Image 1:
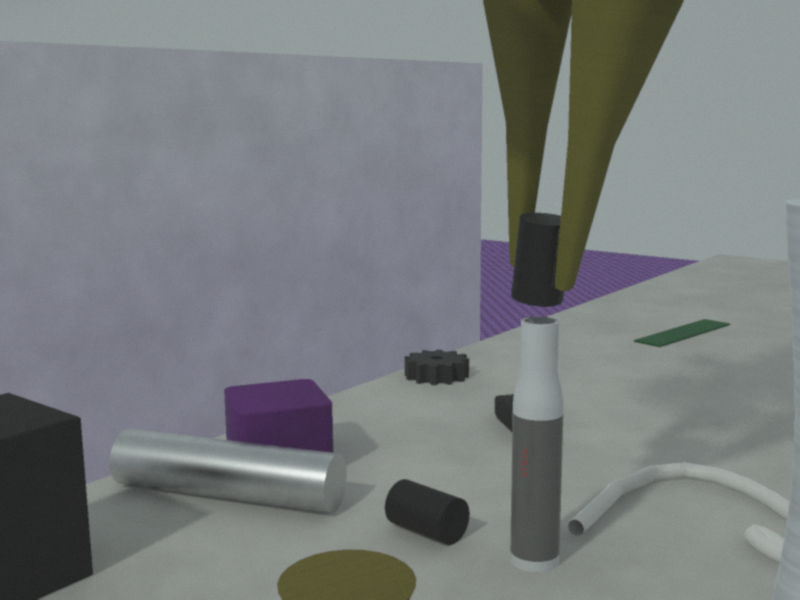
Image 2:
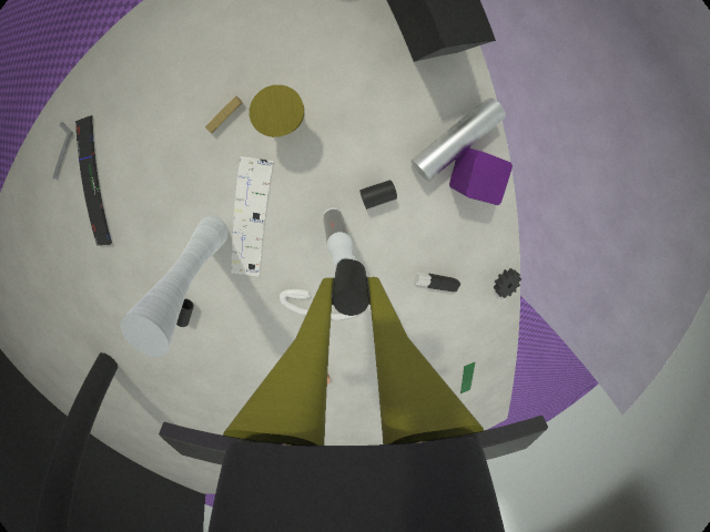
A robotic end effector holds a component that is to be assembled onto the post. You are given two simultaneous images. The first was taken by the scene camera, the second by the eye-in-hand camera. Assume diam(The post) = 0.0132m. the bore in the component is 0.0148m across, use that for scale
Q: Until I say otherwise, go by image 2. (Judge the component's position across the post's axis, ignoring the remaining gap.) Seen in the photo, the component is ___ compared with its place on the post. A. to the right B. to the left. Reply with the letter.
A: A
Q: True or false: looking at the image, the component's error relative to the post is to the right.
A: True
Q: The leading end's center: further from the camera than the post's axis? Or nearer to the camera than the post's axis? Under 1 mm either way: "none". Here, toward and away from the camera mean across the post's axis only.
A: none
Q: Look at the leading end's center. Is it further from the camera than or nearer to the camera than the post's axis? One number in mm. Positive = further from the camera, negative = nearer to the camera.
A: +0.5
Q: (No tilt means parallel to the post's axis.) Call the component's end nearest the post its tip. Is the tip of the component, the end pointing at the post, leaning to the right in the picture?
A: Yes
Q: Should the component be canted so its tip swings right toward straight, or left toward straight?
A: Left
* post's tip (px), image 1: (540, 320)
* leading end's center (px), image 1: (536, 298)
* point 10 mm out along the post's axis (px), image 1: (540, 292)
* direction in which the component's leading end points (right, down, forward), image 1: [-0.07, 0.95, 0.31]
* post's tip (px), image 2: (345, 266)
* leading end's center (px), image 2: (350, 272)
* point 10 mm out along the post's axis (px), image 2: (347, 274)
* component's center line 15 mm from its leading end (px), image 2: (350, 287)
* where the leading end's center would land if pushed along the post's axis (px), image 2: (348, 266)
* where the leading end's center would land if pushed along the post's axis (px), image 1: (536, 319)
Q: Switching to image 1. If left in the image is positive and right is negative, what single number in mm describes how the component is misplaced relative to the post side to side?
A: +1.3 mm
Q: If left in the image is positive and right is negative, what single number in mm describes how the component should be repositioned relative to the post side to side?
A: -1.3 mm
